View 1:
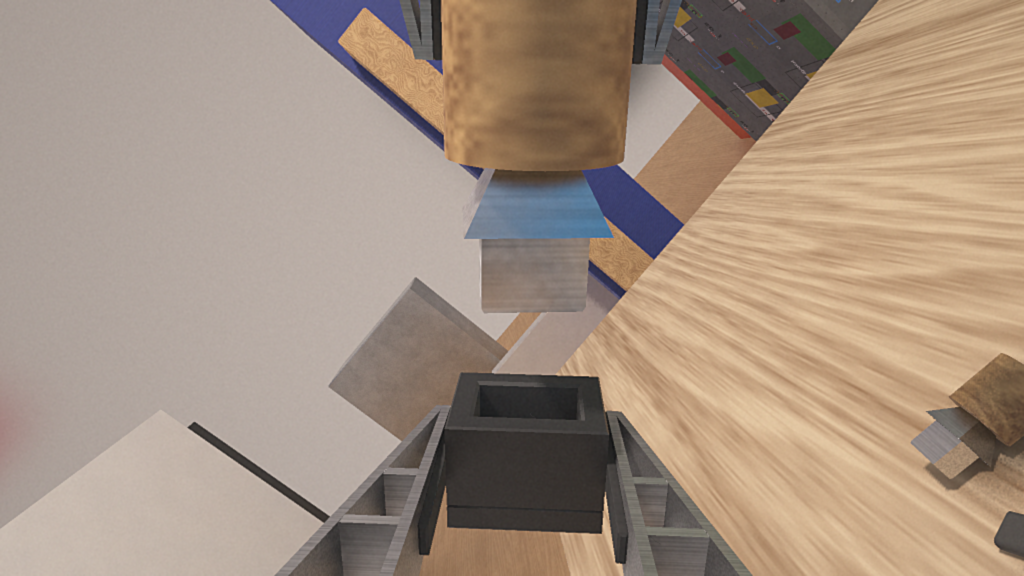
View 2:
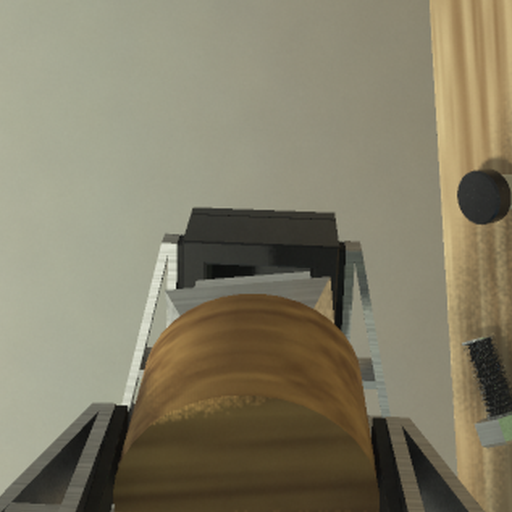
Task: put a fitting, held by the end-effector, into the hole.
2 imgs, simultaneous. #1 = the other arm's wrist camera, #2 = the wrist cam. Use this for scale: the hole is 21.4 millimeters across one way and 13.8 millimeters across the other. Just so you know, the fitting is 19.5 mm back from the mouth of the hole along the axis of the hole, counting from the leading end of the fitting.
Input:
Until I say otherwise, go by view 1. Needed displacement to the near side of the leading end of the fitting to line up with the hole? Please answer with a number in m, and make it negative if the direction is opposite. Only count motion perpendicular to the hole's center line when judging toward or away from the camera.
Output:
+0.0063
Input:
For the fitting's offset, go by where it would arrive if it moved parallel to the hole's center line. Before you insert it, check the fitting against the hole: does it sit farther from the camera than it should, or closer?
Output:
Farther
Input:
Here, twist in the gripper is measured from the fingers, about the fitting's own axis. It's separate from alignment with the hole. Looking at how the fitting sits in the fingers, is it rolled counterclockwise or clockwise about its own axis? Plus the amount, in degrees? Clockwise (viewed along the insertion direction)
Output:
Counterclockwise, 7.5°
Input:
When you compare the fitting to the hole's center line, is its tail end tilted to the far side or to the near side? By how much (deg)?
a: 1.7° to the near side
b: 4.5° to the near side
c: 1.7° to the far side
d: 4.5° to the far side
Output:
a
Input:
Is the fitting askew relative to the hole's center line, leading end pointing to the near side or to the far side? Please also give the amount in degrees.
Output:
Far side, 1.7°
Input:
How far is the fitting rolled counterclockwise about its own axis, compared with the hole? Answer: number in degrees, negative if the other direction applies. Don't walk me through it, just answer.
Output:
+7.5
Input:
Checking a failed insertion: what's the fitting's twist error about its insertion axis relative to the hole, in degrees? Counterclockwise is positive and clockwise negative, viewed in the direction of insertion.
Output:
7.5°
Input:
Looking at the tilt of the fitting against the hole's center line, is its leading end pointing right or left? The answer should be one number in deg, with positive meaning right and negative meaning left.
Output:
-0.4
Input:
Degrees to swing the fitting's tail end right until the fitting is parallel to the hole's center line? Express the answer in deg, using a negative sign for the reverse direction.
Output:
-0.4
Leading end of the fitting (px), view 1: [530, 300]
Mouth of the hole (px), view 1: [527, 399]
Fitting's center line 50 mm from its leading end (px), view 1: [537, 40]
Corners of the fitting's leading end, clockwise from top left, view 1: [481, 290], [572, 289], [582, 311], [483, 313]
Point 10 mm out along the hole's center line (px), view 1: [528, 355]
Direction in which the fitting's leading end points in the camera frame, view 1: [-0.02, 0.93, 0.36]
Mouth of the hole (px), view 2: [258, 299]
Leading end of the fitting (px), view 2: [256, 307]
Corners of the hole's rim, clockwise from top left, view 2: [206, 265], [313, 269], [310, 333], [205, 328]
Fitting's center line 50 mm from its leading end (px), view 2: [247, 456]
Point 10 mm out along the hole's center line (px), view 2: [257, 318]
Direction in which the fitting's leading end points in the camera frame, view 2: [0.07, -0.32, 0.94]
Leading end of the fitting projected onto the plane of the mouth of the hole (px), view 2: [259, 270]
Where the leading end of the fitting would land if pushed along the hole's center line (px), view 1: [528, 385]
